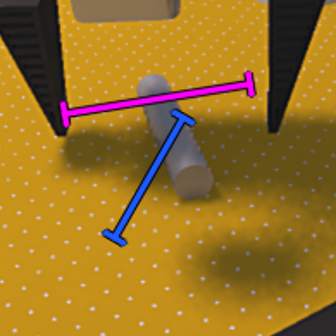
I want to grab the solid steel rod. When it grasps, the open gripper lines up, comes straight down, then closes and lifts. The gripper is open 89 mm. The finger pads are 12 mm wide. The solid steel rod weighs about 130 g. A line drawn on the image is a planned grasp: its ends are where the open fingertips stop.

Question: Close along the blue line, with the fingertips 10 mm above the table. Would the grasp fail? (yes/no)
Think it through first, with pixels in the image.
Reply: Open fingertips: (114, 237) and (183, 117)
Way in: a finger hits the solid steel rod at (170, 106).
Answer: yes
